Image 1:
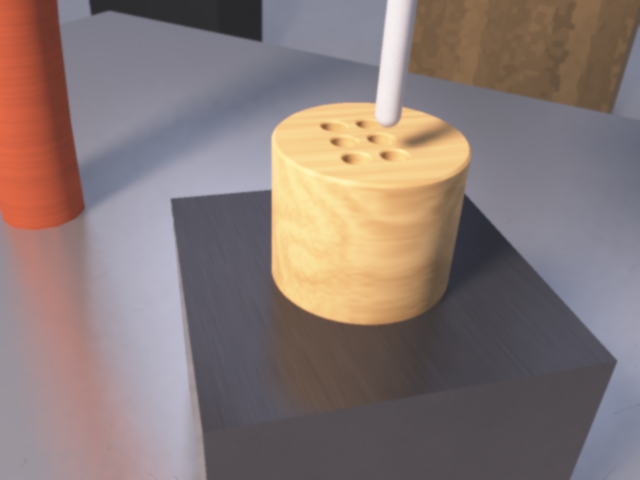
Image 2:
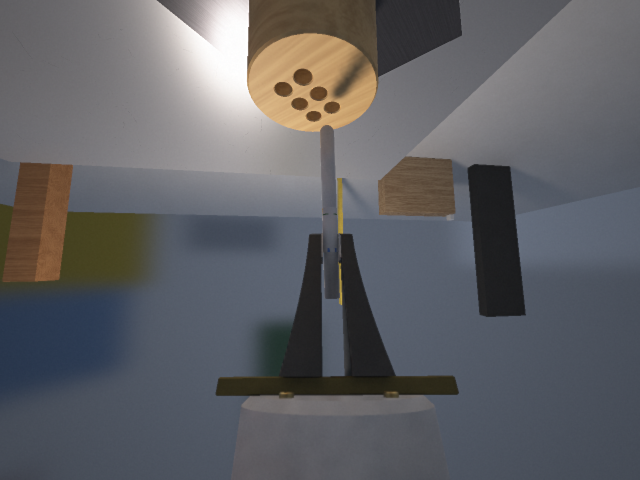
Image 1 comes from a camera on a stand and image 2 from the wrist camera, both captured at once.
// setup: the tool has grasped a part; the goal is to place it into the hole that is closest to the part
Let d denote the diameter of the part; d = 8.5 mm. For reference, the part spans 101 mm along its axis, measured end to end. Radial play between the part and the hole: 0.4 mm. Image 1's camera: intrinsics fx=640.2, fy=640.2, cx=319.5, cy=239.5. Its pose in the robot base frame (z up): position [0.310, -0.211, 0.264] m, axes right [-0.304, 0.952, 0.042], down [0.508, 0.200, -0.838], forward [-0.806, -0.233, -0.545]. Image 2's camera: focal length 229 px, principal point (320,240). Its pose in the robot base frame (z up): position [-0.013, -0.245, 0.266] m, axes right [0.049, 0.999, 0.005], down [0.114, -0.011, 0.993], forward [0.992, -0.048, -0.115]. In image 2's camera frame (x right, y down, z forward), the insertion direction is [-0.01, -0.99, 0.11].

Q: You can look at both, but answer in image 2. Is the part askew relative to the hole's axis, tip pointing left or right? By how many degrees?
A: left, 1°

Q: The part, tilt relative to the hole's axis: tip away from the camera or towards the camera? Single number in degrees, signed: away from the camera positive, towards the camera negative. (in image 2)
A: -1

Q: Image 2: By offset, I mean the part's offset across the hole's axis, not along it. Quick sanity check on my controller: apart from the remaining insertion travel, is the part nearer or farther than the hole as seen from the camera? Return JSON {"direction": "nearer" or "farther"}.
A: {"direction": "farther"}

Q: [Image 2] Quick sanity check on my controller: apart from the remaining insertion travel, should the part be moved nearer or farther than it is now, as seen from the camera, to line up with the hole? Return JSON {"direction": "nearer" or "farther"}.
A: {"direction": "nearer"}
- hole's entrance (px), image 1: (394,155)
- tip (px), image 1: (386,126)
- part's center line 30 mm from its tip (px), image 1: (398,34)
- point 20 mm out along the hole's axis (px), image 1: (401,98)
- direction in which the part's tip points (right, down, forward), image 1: [-0.06, 0.83, 0.56]
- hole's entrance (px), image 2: (332,107)
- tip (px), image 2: (326,126)
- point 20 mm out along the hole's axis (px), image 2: (332,139)
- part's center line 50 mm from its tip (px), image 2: (329,208)
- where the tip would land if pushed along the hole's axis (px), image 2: (326,110)
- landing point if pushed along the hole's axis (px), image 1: (383,155)
